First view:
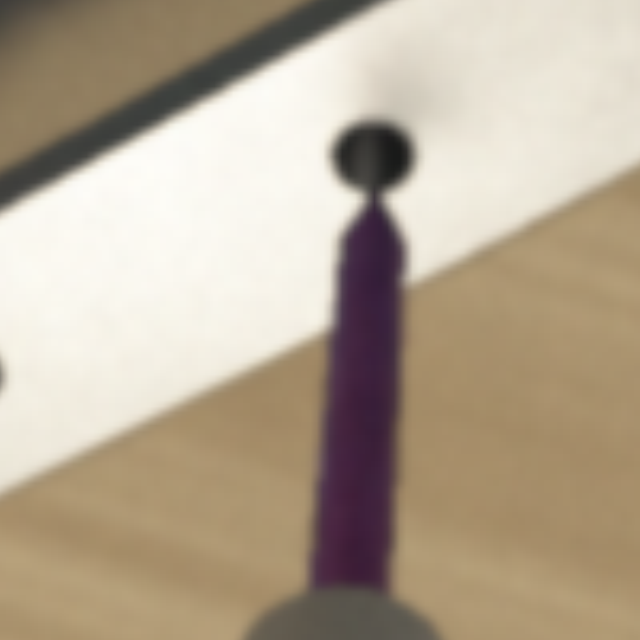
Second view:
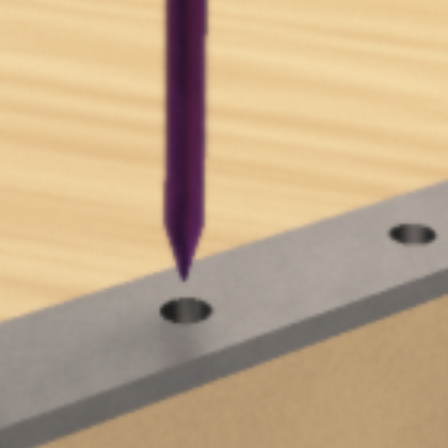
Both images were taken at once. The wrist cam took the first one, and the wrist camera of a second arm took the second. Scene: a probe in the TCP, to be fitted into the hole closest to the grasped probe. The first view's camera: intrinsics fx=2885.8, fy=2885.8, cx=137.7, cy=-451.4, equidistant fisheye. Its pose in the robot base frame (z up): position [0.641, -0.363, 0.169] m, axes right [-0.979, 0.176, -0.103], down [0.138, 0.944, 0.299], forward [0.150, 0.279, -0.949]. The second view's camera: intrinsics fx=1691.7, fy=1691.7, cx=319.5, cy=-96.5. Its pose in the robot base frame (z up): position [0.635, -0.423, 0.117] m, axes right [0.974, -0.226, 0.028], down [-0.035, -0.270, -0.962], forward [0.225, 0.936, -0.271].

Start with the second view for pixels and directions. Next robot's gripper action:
It's lined up and straight, so guide it straight in.

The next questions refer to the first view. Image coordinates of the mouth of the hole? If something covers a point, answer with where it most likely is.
[373, 157]

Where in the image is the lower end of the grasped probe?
[376, 192]

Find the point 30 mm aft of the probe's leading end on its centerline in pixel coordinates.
[351, 562]

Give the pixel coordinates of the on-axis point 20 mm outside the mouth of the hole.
[358, 379]

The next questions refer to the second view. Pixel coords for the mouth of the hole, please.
[186, 310]

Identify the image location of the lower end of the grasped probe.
[183, 279]

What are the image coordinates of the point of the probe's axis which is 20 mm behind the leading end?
[185, 61]

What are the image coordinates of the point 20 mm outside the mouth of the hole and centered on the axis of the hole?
[187, 93]

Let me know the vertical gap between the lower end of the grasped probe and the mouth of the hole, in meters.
0.003 m

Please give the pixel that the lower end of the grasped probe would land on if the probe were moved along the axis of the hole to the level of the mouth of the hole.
[183, 308]

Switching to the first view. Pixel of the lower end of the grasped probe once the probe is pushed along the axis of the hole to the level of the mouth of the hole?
[377, 164]
